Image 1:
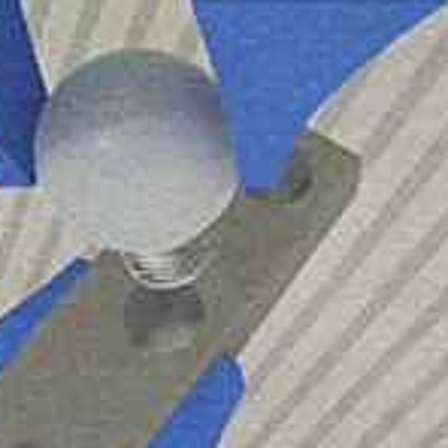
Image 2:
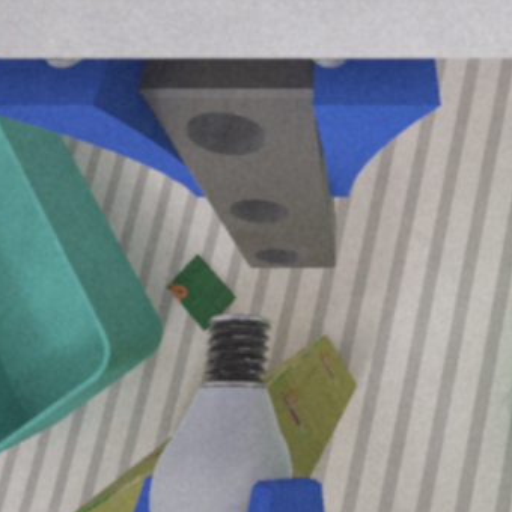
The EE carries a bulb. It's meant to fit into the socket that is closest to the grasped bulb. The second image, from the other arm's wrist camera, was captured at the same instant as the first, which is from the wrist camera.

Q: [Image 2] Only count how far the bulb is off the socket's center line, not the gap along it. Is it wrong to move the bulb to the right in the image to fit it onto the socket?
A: No
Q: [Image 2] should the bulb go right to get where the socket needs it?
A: yes
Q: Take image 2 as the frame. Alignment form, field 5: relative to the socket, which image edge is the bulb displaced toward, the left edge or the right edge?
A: Left edge
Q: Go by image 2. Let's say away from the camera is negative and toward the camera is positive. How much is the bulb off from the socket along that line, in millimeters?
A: -3 mm
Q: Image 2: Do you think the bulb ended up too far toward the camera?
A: No
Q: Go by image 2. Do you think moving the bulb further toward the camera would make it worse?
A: No
